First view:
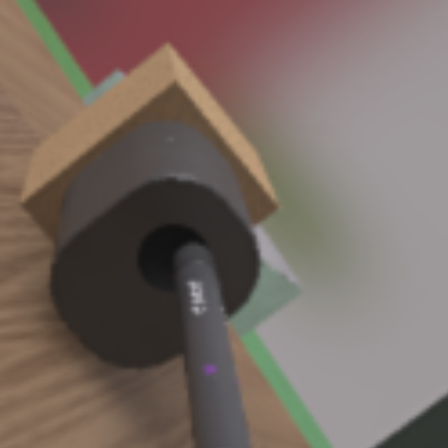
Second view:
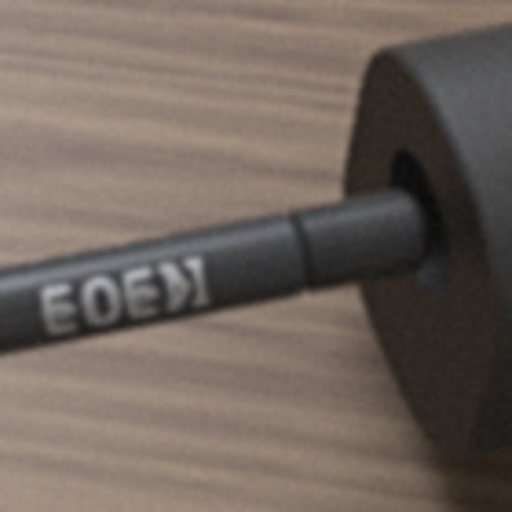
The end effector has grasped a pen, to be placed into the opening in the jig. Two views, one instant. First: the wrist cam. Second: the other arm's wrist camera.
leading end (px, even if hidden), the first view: (192, 261)
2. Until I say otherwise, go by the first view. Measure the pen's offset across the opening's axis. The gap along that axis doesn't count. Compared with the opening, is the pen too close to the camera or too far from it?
Too far
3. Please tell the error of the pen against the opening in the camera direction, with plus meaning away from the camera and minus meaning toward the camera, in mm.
+1 mm
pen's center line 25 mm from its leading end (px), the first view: (200, 311)
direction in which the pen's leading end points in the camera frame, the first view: [0.02, -0.27, 0.96]
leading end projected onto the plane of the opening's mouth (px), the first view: (192, 259)
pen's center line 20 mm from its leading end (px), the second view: (196, 272)
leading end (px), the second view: (417, 228)
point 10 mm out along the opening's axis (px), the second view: (310, 243)
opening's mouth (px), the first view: (173, 258)
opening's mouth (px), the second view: (418, 221)
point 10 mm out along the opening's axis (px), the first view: (175, 277)
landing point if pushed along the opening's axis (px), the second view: (432, 225)
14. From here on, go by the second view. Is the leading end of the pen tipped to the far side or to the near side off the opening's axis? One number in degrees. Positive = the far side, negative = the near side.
0
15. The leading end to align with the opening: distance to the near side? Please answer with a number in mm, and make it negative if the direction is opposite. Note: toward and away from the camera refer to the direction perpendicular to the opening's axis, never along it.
-3
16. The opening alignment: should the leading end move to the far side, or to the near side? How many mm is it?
3 mm to the far side
